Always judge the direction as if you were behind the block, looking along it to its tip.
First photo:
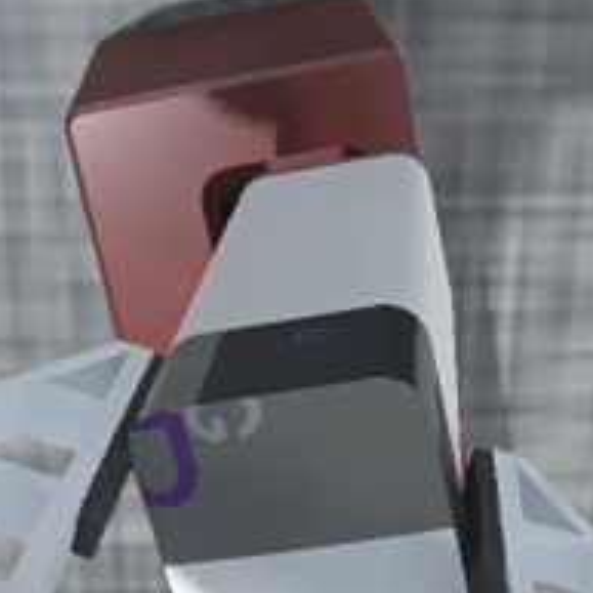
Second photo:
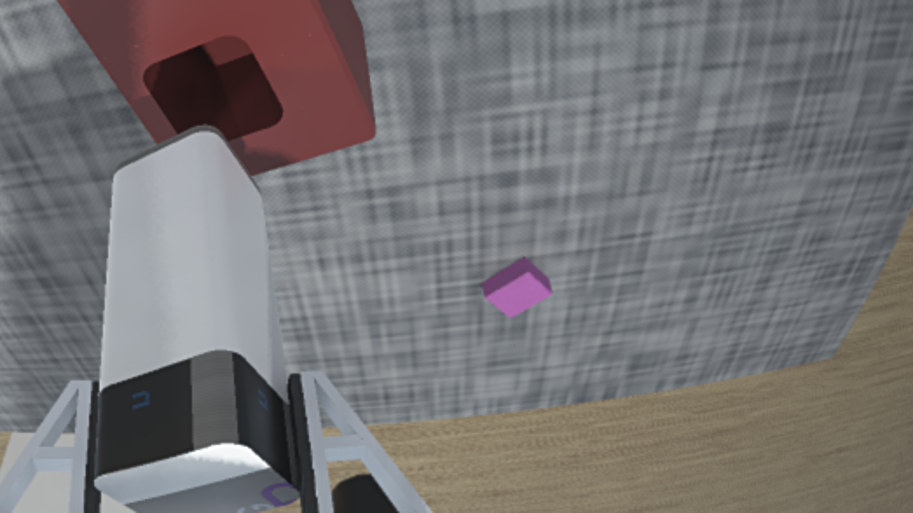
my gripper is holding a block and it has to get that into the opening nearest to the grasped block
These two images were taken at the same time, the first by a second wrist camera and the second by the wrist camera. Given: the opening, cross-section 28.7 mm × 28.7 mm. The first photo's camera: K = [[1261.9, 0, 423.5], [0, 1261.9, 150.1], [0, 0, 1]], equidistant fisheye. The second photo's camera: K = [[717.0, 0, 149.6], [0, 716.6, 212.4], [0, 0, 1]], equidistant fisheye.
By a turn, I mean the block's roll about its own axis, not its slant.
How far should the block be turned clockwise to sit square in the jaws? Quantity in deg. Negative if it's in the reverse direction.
28
